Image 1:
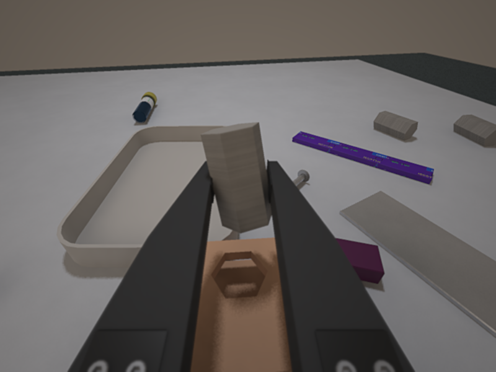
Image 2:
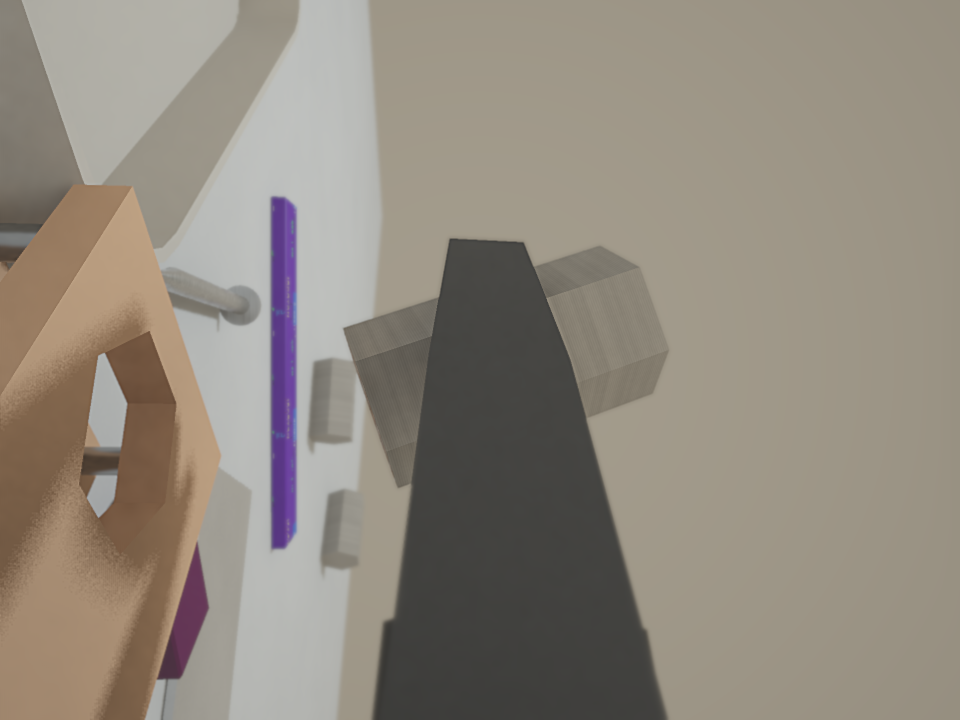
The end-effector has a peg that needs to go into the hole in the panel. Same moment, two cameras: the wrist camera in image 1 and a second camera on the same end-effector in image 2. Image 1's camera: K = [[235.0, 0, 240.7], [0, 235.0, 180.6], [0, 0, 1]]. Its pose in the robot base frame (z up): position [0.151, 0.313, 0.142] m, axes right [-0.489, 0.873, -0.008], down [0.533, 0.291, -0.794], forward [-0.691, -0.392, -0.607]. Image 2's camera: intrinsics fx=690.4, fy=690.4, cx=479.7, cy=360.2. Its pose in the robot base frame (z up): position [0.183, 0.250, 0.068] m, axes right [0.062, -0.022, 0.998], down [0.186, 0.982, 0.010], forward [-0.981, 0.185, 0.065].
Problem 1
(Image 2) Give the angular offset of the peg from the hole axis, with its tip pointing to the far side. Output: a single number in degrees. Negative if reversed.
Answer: -6
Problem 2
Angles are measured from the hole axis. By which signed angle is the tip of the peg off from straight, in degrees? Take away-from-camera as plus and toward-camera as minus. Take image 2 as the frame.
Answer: -6°
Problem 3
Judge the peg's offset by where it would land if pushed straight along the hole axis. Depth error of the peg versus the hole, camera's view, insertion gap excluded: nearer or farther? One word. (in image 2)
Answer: farther
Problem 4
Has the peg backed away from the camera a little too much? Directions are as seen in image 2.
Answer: Yes
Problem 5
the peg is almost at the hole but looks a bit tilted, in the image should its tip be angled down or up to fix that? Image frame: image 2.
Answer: its tip should be angled up.
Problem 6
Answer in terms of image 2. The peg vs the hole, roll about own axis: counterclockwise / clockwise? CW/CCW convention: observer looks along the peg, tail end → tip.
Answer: Counterclockwise
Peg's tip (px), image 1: (247, 218)
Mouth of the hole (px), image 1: (239, 272)
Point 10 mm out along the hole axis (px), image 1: (239, 261)
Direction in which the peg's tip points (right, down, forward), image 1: [0.18, 0.93, 0.32]
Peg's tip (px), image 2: (369, 408)
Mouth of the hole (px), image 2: (135, 437)
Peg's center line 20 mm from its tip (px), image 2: (492, 365)
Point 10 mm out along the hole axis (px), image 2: (212, 437)
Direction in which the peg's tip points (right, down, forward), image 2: [-0.93, 0.32, -0.19]
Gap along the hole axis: 29.9 mm
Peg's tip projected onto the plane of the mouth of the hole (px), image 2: (167, 406)
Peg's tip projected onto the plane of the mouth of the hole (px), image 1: (247, 255)
